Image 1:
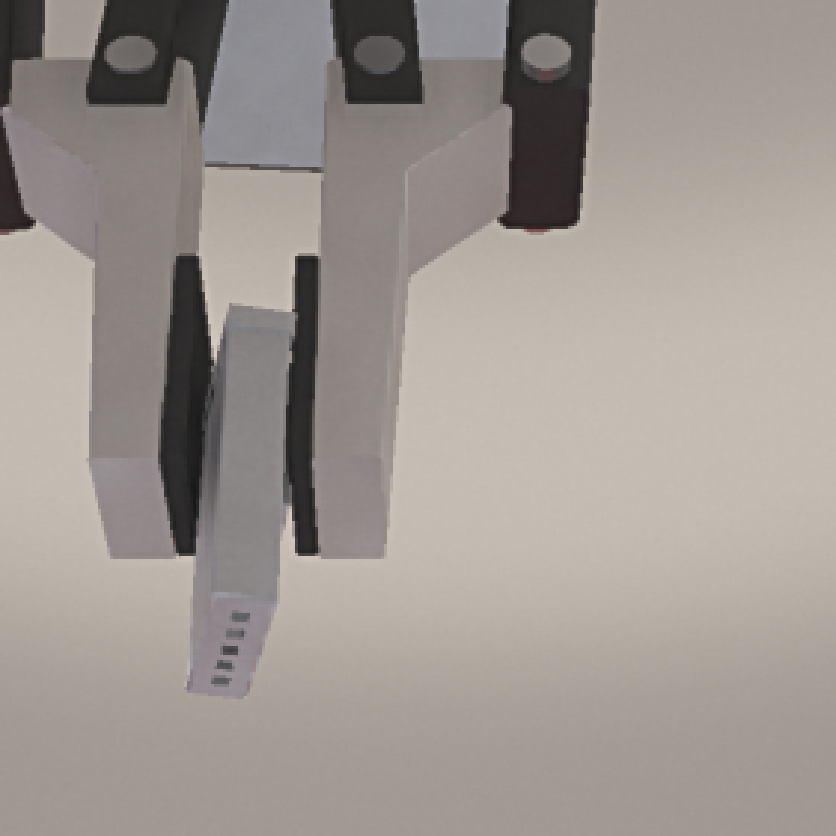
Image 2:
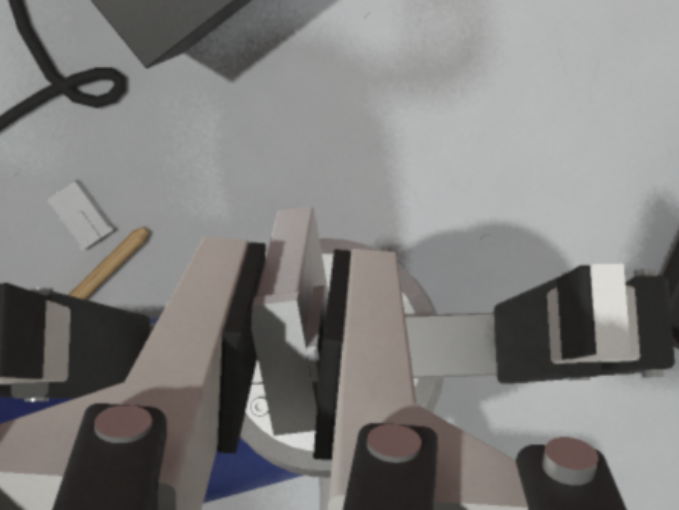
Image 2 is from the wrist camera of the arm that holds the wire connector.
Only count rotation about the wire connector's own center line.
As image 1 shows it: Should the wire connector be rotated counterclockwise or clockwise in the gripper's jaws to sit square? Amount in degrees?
12.9° counterclockwise
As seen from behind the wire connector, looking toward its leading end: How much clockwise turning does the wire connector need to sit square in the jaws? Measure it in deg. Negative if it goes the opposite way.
12.9
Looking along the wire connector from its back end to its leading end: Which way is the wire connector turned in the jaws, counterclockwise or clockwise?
Counterclockwise
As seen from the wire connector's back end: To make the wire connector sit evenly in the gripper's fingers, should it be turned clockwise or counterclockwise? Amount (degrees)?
12.9° clockwise
